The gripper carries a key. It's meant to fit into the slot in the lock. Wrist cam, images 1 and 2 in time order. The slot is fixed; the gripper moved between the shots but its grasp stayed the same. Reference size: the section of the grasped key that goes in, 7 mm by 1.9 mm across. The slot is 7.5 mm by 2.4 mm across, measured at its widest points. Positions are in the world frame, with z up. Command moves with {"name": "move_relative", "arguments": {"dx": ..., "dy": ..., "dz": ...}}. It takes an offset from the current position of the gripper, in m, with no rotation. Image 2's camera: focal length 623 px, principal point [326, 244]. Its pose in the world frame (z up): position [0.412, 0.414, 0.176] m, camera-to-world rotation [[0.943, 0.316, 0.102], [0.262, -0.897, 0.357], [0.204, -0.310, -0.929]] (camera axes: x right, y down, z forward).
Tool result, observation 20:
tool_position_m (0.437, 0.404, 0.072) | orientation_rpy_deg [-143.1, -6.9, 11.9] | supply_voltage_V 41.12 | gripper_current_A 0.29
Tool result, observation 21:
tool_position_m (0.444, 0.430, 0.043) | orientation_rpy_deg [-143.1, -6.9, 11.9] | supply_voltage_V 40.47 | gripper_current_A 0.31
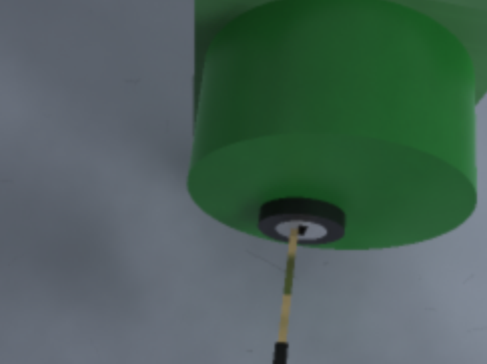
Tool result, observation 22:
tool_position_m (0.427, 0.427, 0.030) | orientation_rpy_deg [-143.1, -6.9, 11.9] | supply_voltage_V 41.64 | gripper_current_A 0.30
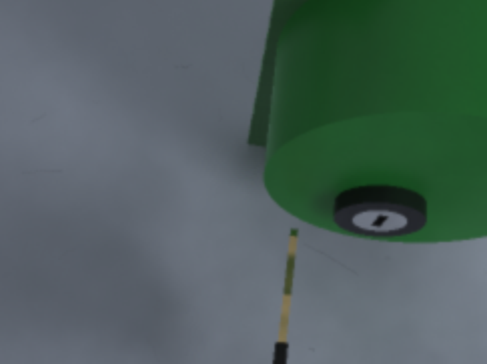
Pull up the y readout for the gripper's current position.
0.427 m
